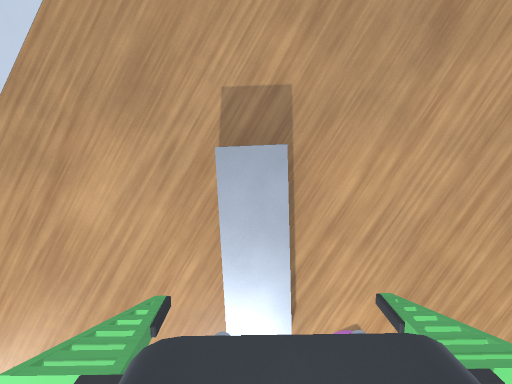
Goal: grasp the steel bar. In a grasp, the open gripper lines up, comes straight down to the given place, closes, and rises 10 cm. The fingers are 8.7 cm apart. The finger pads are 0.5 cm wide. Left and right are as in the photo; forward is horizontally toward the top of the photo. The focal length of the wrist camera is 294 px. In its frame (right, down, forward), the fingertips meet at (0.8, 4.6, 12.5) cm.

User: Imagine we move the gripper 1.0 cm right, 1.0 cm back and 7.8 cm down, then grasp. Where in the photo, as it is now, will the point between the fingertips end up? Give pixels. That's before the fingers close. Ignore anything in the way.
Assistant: (279, 253)

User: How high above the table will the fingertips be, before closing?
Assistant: 0.6 cm

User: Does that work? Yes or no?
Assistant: Yes

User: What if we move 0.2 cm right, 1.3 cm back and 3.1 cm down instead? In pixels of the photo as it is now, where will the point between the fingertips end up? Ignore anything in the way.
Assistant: (272, 291)

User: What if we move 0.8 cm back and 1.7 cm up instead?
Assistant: (277, 344)
